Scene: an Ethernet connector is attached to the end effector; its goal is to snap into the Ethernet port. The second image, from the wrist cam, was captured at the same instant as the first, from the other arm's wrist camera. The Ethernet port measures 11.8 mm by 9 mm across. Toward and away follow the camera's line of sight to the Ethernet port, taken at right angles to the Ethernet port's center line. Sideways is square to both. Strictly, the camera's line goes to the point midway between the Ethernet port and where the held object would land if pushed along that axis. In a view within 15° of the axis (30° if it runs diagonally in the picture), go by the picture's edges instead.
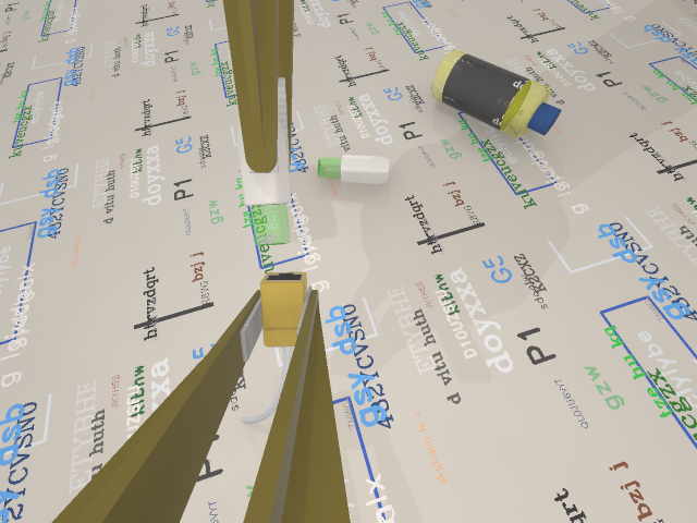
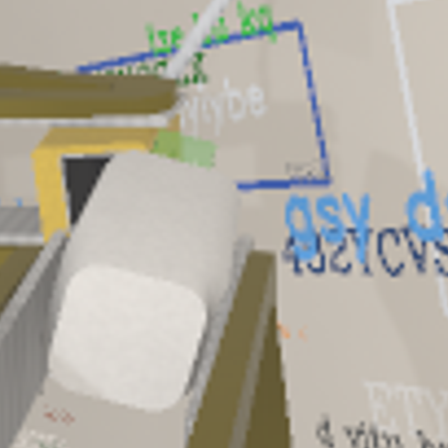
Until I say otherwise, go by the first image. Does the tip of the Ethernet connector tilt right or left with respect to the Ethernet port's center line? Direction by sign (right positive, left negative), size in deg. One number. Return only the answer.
3

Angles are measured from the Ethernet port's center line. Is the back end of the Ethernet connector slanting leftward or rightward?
It slants leftward.

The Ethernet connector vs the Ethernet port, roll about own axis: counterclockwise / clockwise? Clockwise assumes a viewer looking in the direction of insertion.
clockwise

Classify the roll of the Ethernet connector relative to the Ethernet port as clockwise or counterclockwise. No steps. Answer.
clockwise

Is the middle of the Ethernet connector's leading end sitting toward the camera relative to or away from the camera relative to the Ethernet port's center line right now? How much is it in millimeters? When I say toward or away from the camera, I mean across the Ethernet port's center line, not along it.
away, 13 mm

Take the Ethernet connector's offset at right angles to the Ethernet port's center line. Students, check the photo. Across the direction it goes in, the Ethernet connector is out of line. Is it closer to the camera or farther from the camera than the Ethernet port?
Farther

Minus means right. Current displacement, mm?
4 mm

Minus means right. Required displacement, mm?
-4 mm

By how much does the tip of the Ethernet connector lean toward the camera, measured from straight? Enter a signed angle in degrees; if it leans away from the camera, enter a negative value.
5°

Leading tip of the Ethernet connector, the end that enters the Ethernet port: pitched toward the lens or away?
Toward the lens

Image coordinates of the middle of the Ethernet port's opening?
(284, 277)

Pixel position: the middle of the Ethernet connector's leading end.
(273, 244)

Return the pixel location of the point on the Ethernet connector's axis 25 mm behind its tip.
(265, 177)

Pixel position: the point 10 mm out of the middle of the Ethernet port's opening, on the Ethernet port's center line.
(283, 250)

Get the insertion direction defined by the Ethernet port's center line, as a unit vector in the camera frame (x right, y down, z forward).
[0.00, 0.97, 0.24]

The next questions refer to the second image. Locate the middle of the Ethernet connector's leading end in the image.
(175, 182)

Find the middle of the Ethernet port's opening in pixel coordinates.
(95, 201)

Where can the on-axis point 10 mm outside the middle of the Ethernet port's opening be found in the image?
(77, 233)

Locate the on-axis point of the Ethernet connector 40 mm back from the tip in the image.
(134, 314)

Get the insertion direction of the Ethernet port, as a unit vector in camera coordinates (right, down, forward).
[0.00, -0.31, 0.95]

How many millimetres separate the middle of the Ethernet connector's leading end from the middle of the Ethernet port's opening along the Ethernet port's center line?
10 mm

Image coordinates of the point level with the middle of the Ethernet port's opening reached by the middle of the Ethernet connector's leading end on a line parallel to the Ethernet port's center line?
(188, 153)

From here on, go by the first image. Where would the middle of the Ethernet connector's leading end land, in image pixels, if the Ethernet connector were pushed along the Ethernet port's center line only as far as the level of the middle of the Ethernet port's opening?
(274, 268)
